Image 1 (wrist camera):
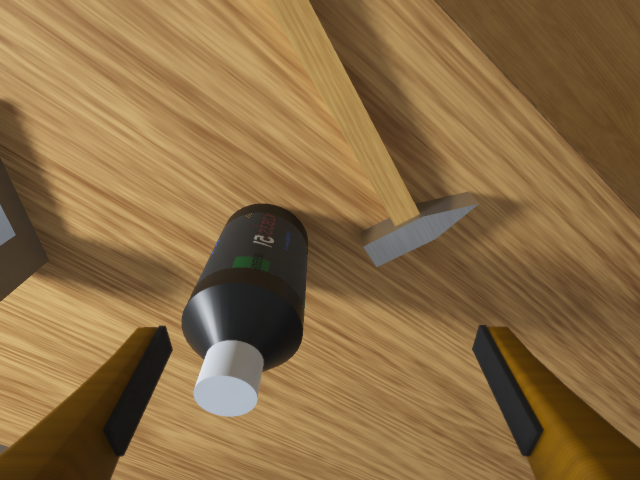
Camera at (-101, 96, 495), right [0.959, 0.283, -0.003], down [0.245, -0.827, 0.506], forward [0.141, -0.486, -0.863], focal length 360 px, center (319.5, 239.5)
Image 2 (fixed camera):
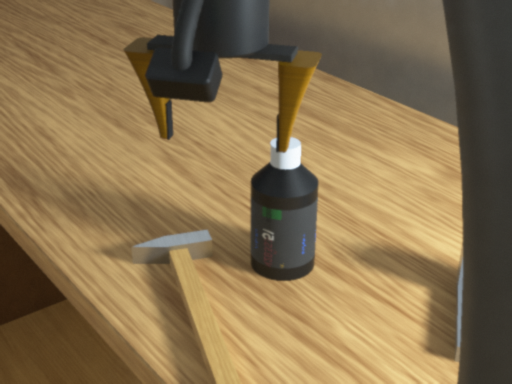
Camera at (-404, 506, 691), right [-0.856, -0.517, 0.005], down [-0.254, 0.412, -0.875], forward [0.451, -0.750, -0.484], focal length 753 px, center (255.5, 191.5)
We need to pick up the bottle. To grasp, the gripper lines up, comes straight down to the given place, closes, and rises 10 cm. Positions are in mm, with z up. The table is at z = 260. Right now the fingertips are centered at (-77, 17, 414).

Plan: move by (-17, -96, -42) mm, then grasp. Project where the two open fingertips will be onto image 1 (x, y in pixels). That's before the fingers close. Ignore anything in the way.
(151, 396) and (328, 396)

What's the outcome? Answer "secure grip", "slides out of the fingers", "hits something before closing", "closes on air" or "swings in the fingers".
closes on air

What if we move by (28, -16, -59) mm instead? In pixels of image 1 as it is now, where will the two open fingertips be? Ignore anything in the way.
(269, 282) and (464, 281)

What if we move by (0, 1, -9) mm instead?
(180, 315) and (465, 314)

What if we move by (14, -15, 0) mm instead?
(209, 377) and (490, 377)

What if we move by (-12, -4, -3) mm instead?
(133, 333) and (431, 332)

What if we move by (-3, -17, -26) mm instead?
(182, 317) and (423, 317)

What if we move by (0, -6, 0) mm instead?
(168, 349) and (465, 349)

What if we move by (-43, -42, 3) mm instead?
(30, 403) and (306, 402)

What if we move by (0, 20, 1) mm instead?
(174, 290) and (510, 290)
